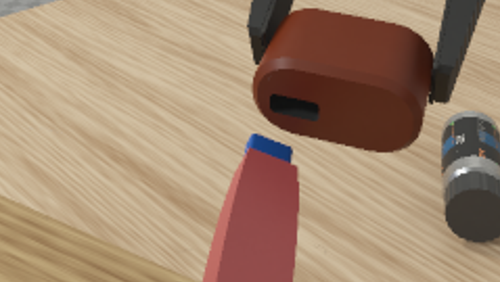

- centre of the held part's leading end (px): (269,145)
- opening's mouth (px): (294,107)
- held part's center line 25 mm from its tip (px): (249,267)
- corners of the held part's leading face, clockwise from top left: (252,131), (294,147), (286,159), (245,143)
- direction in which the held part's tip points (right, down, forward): [0.11, -0.51, 0.85]
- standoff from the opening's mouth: 3.7 mm
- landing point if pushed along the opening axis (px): (275,131)
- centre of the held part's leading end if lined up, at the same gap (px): (288,122)
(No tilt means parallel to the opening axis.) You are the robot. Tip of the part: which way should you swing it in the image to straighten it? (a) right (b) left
a
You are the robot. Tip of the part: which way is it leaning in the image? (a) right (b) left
b
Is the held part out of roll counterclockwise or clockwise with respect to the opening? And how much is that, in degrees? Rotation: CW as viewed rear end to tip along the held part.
clockwise, 22 degrees
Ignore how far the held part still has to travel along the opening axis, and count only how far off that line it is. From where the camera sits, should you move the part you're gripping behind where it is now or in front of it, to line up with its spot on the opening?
In front
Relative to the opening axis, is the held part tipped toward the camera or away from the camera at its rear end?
toward
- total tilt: 10 degrees
